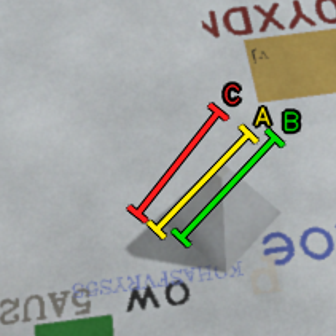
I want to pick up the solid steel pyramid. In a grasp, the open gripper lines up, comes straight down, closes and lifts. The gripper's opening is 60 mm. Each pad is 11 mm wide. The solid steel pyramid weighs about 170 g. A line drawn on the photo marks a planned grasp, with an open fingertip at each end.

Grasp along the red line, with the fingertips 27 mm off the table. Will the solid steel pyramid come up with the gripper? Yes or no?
No
